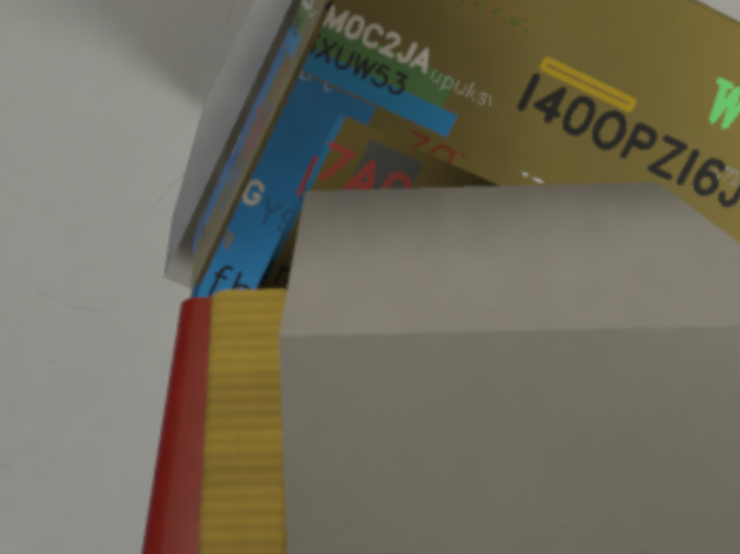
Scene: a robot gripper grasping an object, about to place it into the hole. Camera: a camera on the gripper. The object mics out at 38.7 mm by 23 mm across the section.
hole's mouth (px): [449, 283]
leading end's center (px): [481, 287]
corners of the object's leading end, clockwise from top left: [305, 190], [658, 182], [654, 382], [311, 389]
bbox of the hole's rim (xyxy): [244, 113, 649, 441]
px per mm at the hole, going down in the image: 7.9
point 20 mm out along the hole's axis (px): [484, 340]
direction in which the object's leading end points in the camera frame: [0.02, -0.17, 0.98]
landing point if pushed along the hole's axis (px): [460, 256]
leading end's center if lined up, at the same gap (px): [469, 316]

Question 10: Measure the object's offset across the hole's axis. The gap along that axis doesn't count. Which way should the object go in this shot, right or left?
It should go left.

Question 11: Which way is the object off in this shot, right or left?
It's off to the right.

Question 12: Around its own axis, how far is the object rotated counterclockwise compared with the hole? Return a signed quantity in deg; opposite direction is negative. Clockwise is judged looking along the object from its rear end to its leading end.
27.0

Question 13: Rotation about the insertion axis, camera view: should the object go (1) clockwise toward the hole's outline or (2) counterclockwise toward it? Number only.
1

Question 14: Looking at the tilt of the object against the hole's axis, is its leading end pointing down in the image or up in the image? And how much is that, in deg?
2.1° down

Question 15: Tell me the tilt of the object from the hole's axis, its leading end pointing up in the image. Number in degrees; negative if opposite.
-2.1

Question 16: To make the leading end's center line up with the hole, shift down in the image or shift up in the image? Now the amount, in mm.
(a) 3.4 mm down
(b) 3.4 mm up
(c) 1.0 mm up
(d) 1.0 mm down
a
